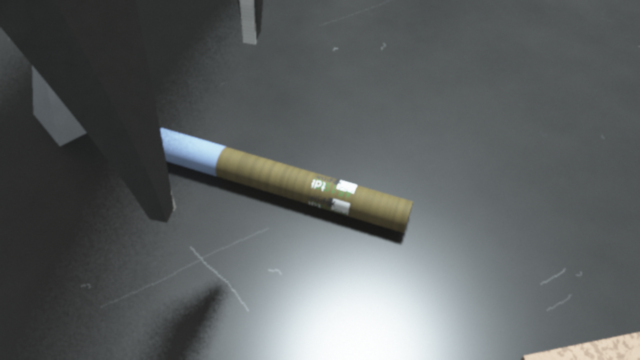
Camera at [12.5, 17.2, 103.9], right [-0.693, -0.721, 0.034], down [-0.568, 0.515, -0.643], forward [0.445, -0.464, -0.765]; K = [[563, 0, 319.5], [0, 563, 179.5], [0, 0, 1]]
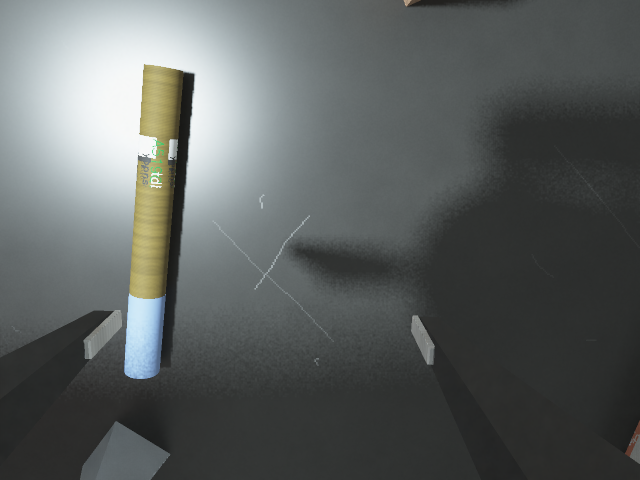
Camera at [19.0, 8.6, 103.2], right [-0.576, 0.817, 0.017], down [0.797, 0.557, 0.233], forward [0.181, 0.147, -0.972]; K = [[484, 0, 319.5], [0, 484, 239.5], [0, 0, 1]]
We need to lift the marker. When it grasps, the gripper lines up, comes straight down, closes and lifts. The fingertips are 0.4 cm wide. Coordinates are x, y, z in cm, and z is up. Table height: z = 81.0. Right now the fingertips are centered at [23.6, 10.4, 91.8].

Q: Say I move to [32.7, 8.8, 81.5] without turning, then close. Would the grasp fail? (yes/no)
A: no

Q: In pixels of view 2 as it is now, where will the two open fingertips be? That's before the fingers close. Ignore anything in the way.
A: [79, 361] and [230, 363]

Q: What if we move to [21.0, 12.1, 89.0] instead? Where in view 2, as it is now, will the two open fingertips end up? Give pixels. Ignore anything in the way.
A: [249, 242] and [489, 247]

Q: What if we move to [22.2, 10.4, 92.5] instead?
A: [140, 283] and [454, 289]

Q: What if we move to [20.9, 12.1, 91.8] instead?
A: [238, 270] and [531, 276]

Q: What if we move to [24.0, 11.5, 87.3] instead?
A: [192, 292] and [403, 296]

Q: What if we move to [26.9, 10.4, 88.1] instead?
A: [114, 349] and [331, 353]

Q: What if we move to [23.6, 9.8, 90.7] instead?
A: [120, 286] and [387, 292]

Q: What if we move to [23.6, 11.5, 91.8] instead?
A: [157, 339] and [442, 344]

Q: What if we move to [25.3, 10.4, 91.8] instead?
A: [88, 368] and [371, 373]
